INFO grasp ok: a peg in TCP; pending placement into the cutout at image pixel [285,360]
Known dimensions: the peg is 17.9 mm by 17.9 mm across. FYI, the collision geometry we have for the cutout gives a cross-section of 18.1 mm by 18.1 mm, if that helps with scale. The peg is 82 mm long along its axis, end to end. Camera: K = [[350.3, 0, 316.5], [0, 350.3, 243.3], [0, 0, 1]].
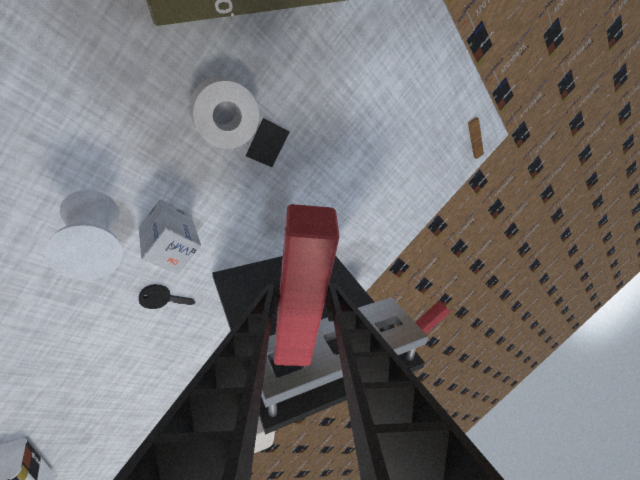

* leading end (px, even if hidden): (292, 349)
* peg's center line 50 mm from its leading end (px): (302, 282)
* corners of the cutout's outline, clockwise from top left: (266, 353), (293, 344), (304, 366), (276, 377)
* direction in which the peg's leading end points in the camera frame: [-0.13, 0.74, 0.66]
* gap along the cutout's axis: 37.4 mm
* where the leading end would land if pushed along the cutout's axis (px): (292, 393)
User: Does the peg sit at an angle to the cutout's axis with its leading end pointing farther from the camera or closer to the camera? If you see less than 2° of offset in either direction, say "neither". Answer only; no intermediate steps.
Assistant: farther
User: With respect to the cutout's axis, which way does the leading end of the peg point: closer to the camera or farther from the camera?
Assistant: farther
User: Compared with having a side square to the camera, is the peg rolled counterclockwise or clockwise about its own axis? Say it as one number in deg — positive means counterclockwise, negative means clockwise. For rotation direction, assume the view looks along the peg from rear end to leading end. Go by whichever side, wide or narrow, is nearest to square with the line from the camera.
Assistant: 7
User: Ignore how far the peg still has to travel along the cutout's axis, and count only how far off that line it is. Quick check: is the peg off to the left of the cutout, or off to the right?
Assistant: It's off to the right.
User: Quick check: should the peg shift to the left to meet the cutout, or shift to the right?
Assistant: It should shift to the left.
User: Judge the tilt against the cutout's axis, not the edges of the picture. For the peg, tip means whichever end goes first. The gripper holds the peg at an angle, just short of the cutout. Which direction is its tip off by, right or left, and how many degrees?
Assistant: Left, 5 degrees
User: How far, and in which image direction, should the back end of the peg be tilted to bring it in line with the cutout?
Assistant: 5° to the left
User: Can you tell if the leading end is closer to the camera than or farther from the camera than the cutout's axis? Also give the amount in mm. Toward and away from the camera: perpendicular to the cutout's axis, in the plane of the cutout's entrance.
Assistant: closer, 22.4 mm
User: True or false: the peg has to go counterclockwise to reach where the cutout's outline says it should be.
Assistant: True.
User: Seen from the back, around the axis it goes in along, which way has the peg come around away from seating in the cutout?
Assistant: Clockwise
